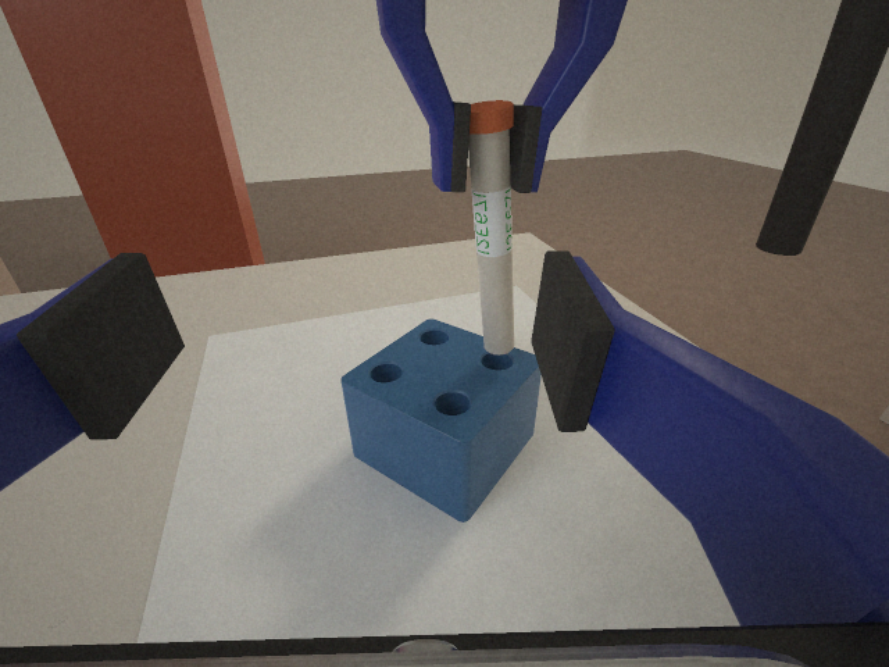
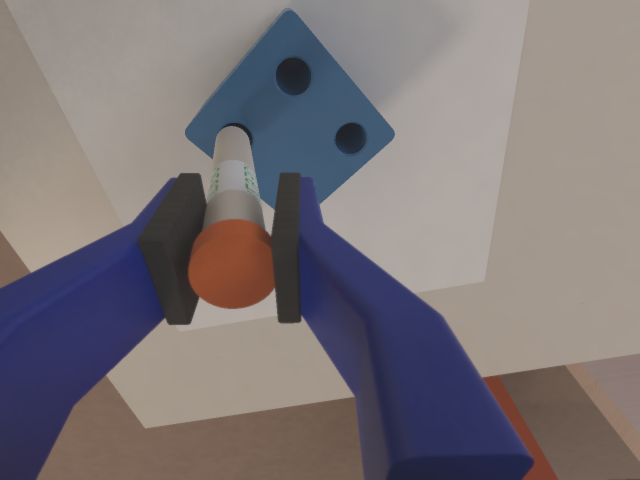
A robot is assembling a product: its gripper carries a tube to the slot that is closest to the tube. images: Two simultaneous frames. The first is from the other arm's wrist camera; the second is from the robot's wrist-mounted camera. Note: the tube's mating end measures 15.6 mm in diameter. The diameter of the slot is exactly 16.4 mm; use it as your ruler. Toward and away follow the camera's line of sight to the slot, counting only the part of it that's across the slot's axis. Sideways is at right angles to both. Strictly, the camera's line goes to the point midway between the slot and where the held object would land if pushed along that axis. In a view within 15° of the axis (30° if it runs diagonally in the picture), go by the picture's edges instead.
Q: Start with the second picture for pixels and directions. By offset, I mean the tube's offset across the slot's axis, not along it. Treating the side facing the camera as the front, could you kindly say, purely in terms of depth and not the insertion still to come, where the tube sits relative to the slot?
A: In front of it
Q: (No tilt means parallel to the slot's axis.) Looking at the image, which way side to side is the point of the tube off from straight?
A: Left
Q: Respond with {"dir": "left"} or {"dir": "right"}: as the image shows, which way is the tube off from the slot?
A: {"dir": "left"}
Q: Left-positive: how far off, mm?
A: 0.9 mm
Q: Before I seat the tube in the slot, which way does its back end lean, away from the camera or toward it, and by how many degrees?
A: Toward the camera, by 7 degrees.
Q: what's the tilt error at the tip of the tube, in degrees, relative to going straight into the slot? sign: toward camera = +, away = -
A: -7°
